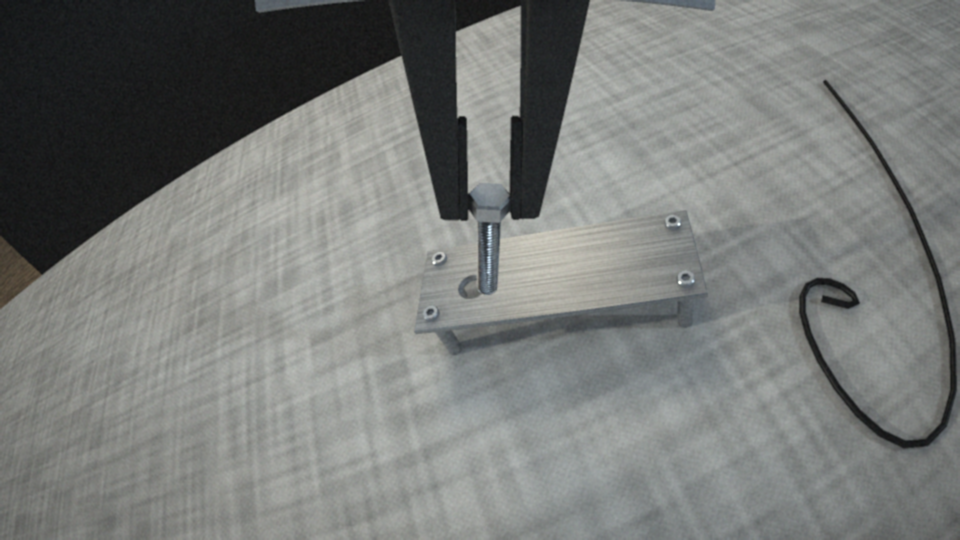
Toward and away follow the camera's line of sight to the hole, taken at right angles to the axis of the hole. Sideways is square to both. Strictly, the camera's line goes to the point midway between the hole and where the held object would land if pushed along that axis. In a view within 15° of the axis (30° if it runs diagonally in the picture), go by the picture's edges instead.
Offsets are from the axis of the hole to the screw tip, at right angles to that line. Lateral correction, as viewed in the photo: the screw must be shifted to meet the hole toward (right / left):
Left
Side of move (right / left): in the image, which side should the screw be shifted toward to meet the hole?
Left
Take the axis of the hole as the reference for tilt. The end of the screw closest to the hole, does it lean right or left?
It leans left.
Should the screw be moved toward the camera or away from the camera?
away from the camera
